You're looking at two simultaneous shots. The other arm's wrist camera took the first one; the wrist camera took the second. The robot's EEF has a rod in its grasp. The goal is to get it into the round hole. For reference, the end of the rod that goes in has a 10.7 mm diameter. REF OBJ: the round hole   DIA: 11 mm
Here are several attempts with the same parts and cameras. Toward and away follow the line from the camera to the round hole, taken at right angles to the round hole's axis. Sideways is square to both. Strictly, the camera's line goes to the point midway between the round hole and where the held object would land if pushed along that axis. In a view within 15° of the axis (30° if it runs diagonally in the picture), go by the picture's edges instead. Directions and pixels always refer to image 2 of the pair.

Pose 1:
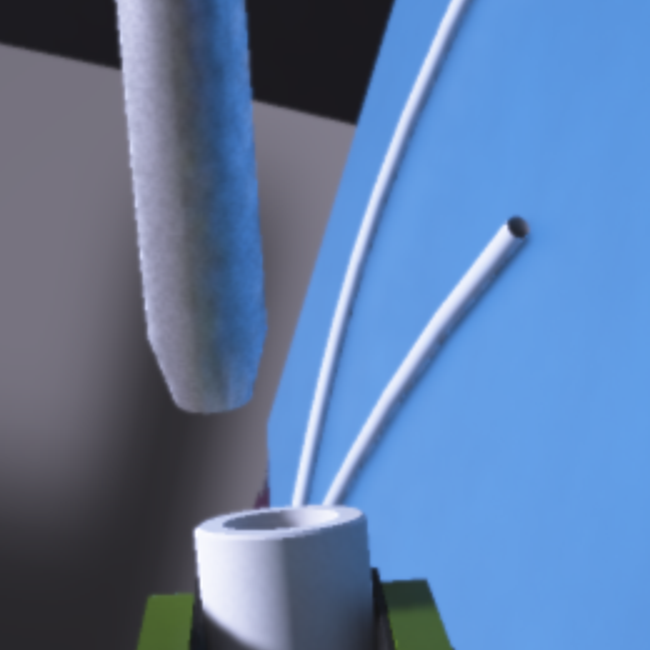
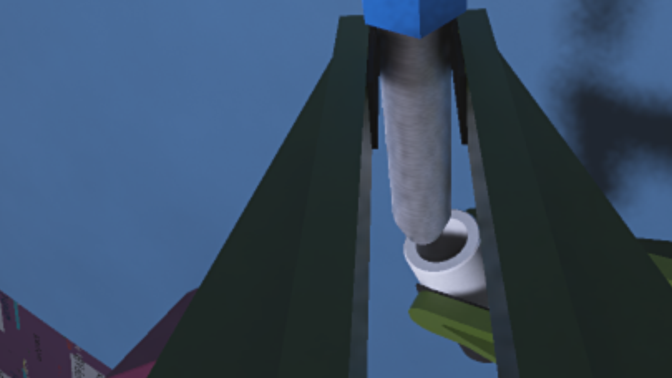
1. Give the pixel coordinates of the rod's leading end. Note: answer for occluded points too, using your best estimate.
[422, 228]

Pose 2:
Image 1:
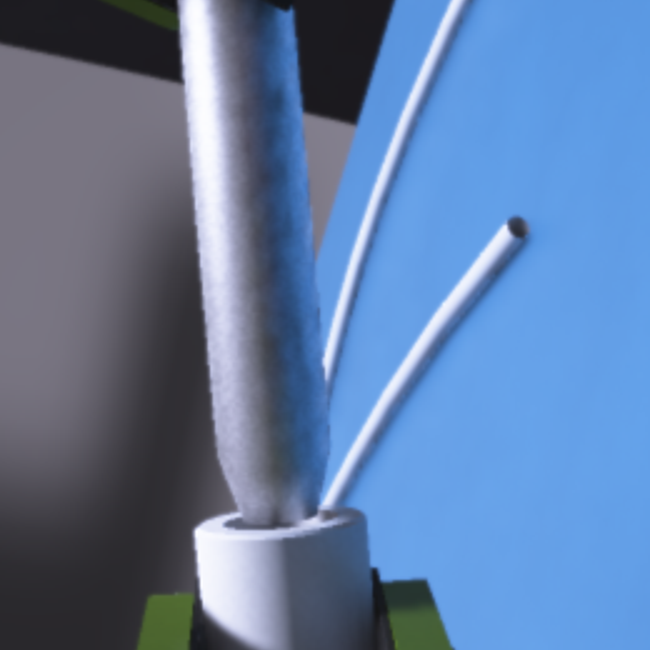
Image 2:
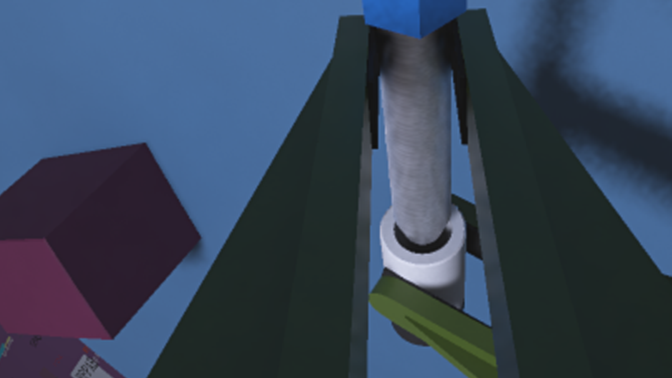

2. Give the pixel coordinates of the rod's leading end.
[422, 228]

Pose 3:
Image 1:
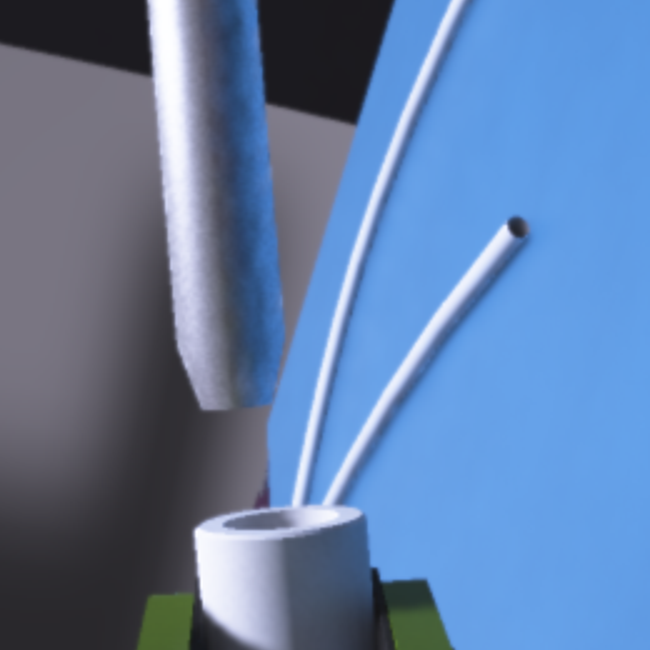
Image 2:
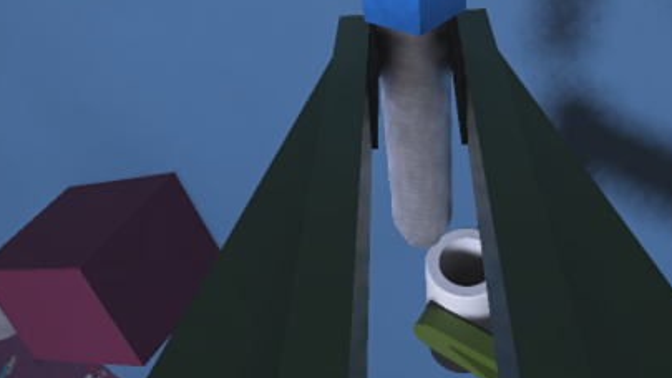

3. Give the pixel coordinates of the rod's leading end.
[423, 232]

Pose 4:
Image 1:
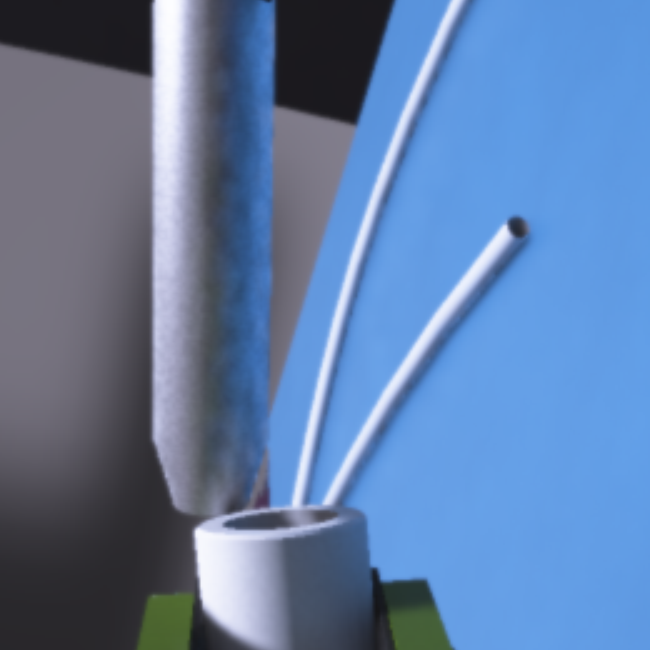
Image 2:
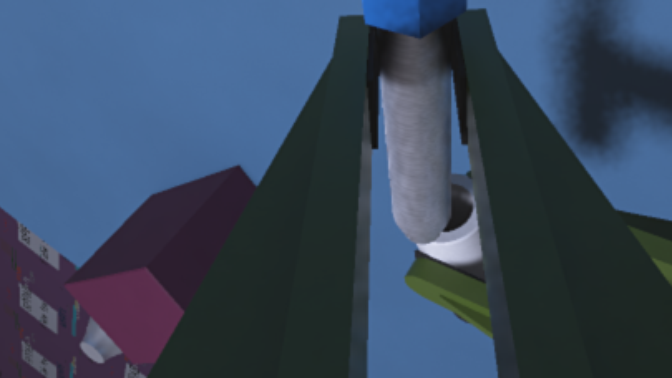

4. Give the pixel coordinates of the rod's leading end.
[422, 228]

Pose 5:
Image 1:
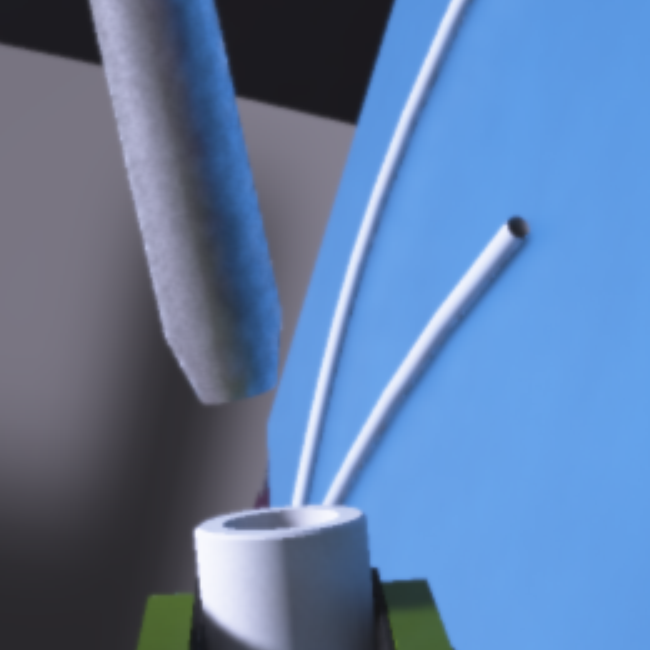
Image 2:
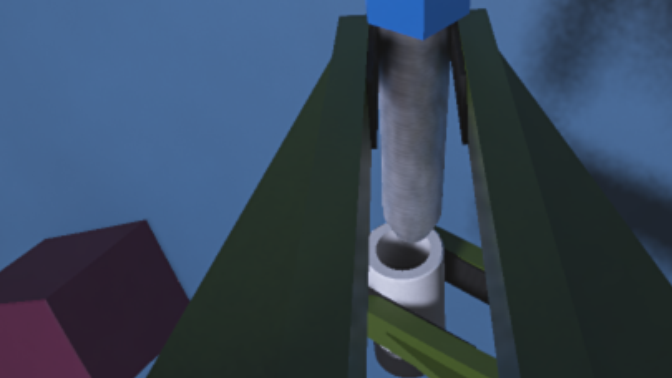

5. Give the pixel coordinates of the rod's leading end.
[412, 226]

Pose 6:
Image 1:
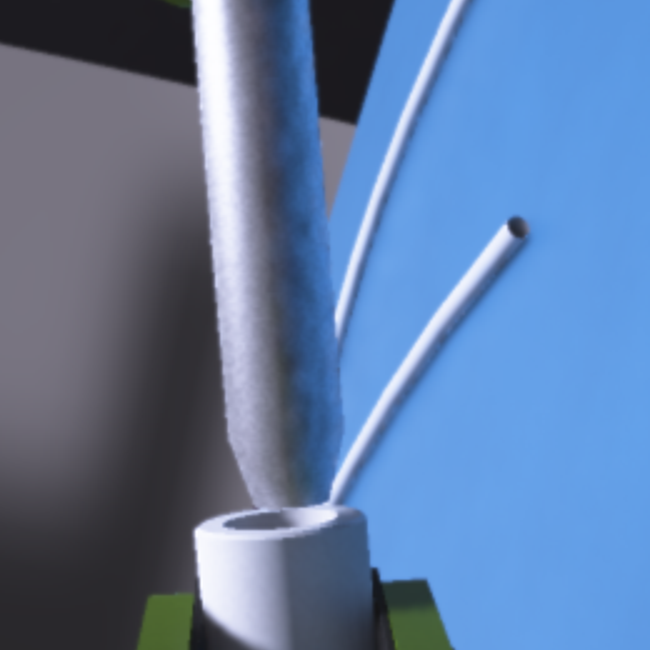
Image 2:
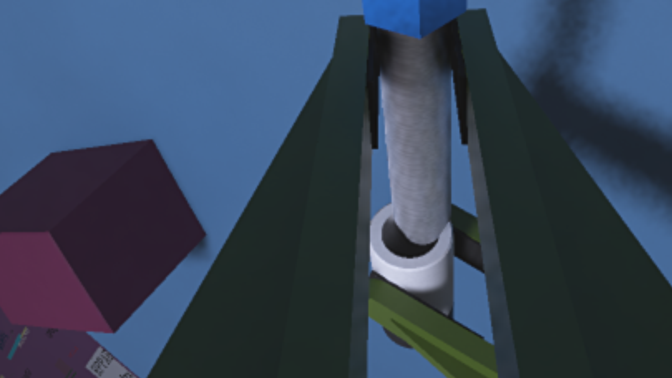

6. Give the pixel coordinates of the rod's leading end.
[422, 228]
